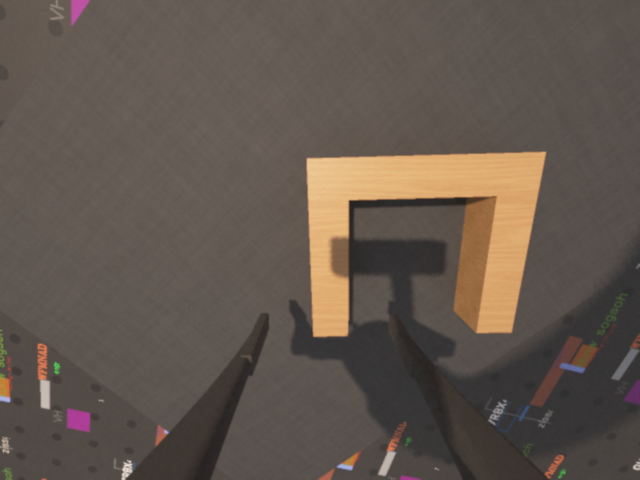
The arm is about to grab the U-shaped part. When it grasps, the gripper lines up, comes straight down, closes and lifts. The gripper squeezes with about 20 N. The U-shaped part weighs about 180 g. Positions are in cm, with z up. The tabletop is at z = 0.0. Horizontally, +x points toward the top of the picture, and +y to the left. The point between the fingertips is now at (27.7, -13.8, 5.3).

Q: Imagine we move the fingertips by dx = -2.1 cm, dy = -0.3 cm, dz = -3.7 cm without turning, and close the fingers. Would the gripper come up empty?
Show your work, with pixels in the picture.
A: Open fingertips: (284, 317) and (377, 319)
Their height above the table: 1.5 cm
Way in: clear.
The fingers overlap it by 1.6 cm from their tips.
Width at the pads: 2.6 cm
Once gripped, the pads press on it head-on.
Weight: about 180 g
Center of mass: (411, 229), 9.6 cm horizontally from the middle of where it's gripped
The pads can hold that.
Answer: No.
